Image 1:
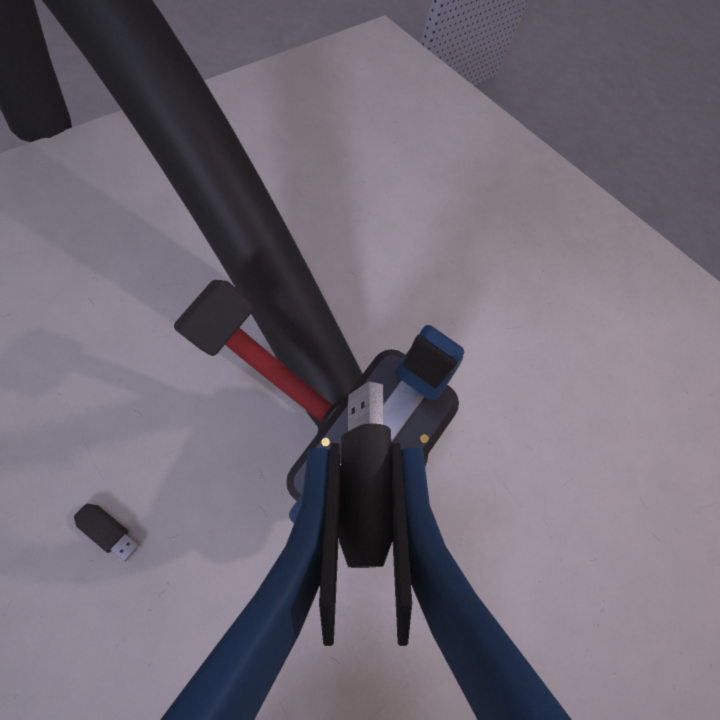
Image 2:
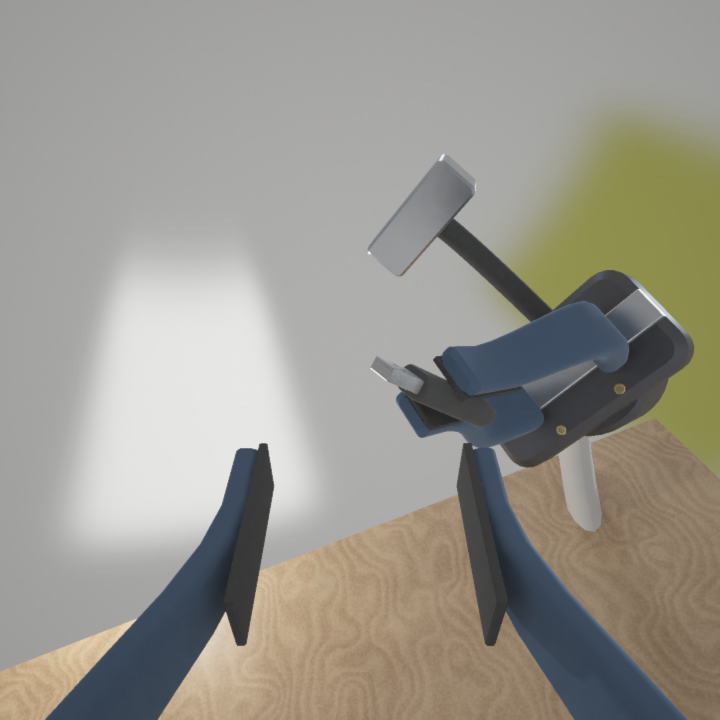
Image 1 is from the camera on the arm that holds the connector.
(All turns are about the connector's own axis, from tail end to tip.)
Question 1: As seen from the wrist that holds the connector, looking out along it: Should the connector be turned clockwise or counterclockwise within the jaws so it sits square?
Counterclockwise
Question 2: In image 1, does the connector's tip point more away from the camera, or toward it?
Away
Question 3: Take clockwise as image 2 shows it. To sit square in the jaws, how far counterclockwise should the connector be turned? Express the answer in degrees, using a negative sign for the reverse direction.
-29
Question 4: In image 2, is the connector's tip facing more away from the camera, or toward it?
Toward
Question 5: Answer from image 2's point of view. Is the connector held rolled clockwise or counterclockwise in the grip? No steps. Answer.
Counterclockwise
